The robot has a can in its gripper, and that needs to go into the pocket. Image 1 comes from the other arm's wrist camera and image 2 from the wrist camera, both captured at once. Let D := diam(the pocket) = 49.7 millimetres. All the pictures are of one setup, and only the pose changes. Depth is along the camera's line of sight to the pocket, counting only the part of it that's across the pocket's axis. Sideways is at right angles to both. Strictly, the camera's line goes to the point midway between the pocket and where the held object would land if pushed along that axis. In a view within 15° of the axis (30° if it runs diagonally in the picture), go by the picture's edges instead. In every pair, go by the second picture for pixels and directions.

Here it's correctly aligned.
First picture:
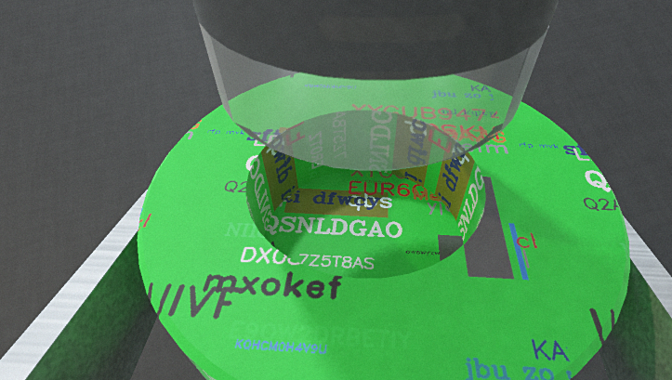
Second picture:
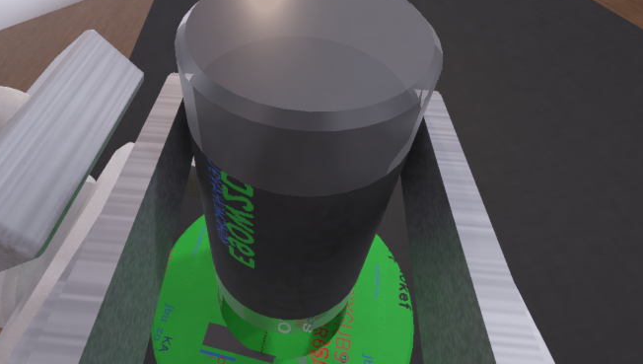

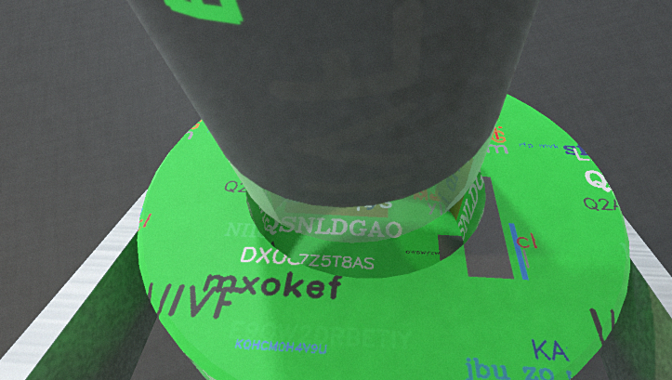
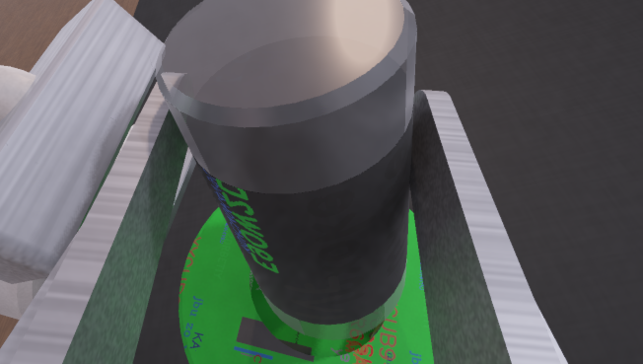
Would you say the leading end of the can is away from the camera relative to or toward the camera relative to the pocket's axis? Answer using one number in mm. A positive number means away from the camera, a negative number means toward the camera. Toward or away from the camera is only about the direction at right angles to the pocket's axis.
2.0
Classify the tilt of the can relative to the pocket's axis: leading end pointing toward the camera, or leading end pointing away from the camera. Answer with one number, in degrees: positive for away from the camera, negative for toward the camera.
-2
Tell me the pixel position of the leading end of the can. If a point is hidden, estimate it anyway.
[330, 265]
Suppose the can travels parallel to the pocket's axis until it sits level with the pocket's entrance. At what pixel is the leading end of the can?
[327, 274]
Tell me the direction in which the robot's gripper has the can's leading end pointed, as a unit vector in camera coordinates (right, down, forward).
[0.21, 0.70, 0.69]

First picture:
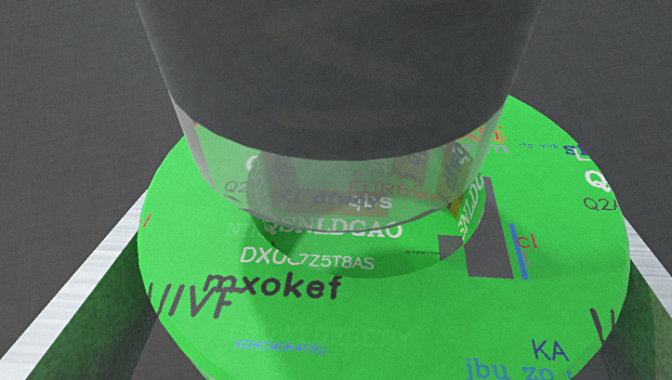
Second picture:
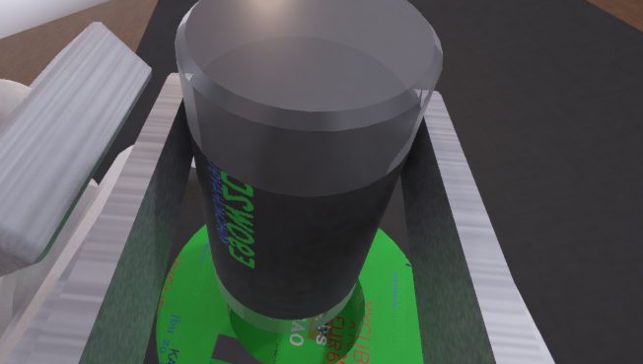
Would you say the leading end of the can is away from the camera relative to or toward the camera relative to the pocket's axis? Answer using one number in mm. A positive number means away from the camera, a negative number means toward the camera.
4.8
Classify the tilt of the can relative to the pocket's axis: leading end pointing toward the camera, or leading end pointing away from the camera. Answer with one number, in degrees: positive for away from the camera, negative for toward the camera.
1
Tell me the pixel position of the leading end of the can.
[285, 261]
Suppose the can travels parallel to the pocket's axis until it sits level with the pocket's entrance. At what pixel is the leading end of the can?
[283, 281]
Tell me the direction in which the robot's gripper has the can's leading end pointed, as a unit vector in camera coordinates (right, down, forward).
[-0.01, 0.69, 0.73]

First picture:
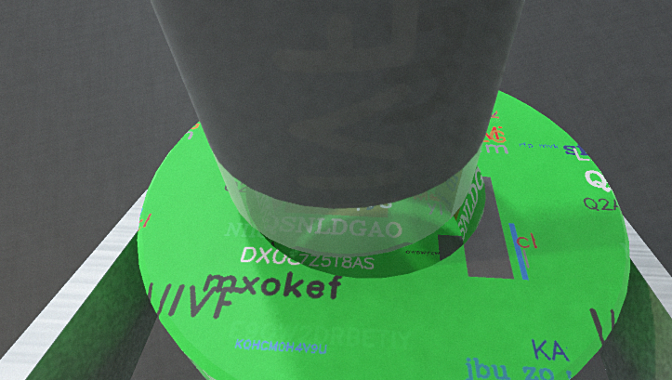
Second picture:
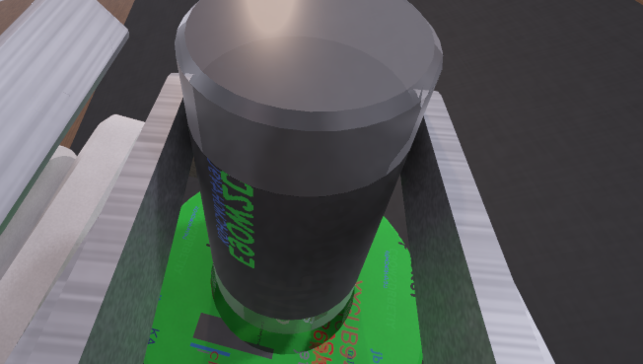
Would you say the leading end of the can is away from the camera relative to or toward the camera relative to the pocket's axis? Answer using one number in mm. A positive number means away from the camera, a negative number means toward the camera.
3.3
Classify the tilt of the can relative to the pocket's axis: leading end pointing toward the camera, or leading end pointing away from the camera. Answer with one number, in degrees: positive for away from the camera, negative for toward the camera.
-2
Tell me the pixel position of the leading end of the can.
[285, 261]
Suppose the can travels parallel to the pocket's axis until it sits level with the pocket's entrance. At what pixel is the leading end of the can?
[284, 265]
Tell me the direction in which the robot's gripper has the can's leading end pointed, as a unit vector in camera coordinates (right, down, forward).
[-0.01, 0.69, 0.73]

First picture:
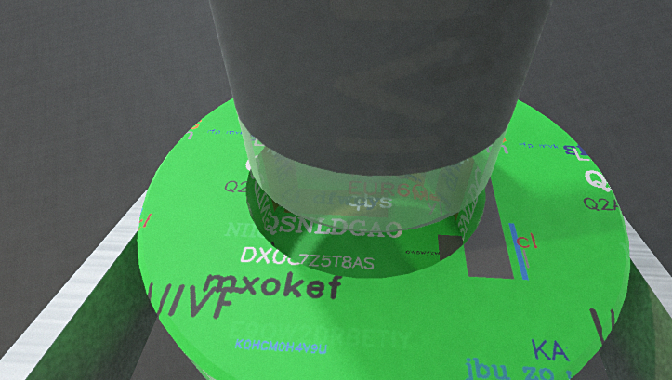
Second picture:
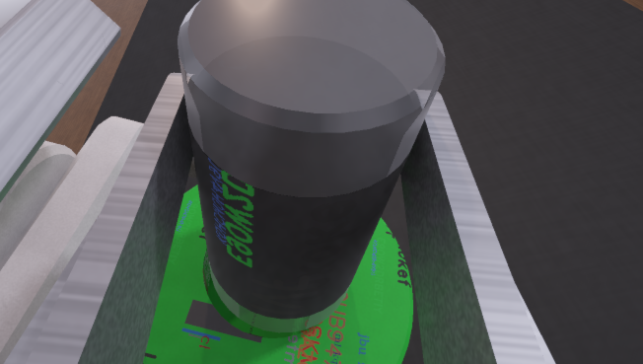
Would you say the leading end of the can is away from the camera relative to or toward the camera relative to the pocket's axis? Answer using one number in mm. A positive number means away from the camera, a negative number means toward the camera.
-1.1
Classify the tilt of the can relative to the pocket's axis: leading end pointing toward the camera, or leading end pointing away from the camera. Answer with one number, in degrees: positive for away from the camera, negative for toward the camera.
0
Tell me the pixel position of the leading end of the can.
[280, 260]
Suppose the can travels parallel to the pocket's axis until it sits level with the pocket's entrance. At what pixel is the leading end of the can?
[280, 267]
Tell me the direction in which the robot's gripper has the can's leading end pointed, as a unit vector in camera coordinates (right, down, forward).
[-0.04, 0.68, 0.73]
